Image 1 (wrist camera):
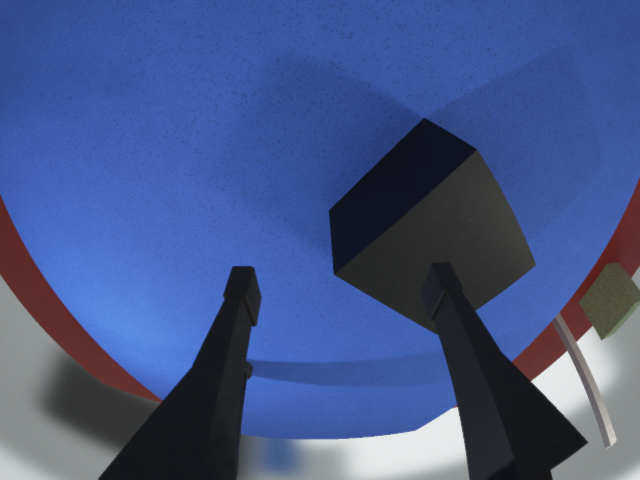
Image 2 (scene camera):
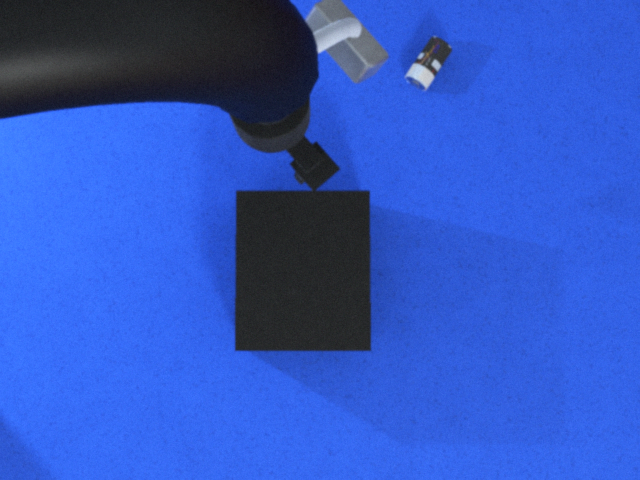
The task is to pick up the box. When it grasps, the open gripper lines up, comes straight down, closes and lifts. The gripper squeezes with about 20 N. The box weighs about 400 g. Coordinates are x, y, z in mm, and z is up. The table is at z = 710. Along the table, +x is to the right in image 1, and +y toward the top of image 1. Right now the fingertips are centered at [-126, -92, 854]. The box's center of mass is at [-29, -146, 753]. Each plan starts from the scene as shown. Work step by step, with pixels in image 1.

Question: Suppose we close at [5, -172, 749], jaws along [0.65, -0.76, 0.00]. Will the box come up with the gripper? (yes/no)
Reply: Open fingertips: [447, 234] and [467, 273]
Their height above the table: 39 mm
Way in: a finger hits the box at [477, 262].
Answer: no

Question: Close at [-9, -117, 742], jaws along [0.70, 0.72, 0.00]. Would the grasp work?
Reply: Open fingertips: [431, 226] and [488, 181]
Their height above the table: 32 mm
Way in: a finger hits the box at [447, 261].
Answer: No.

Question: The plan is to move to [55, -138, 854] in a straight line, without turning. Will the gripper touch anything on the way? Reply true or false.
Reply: Path of the gripper's tip: [344, 282] to [565, 307]
Height above the table: 144 mm to 144 mm
Nothing is in the way.
Answer: false

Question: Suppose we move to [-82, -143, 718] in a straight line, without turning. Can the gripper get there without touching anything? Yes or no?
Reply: Path of the gripper's tip: [344, 282] to [375, 212]
Height above the table: 144 mm to 8 mm
After 65 mm, a finger hits the box at [414, 248].
Answer: No
